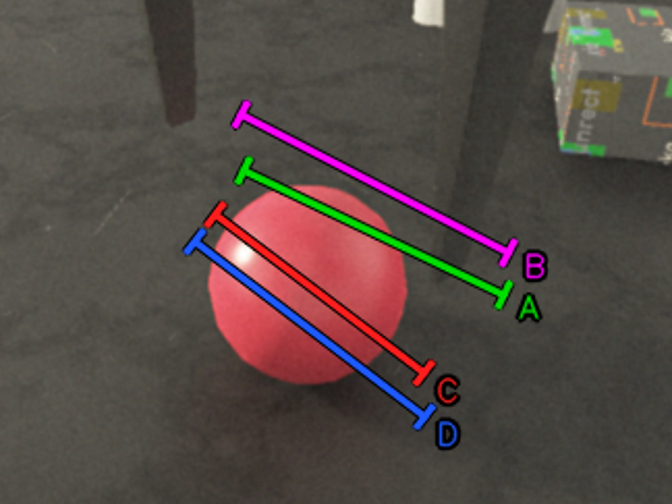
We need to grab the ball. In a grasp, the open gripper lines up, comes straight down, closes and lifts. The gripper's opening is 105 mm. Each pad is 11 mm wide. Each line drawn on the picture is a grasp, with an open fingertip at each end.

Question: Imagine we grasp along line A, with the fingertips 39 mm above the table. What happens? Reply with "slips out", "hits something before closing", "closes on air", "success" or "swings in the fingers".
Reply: slips out
